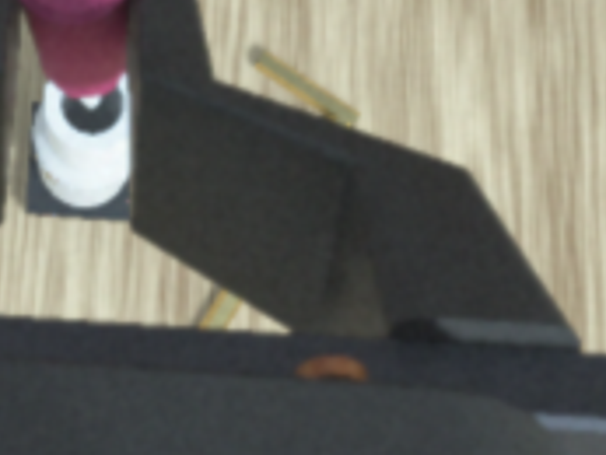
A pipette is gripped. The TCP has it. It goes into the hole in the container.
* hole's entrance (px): (91, 102)
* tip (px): (91, 101)
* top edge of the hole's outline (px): (91, 70)
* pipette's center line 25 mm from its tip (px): (87, 72)
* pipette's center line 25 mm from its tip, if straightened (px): (94, 76)
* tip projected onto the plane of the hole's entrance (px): (89, 111)
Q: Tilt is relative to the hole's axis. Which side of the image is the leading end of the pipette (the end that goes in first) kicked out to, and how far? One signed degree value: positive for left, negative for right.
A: -2°
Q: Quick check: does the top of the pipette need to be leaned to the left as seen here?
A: No.
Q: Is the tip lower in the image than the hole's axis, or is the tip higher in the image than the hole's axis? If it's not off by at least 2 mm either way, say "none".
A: none
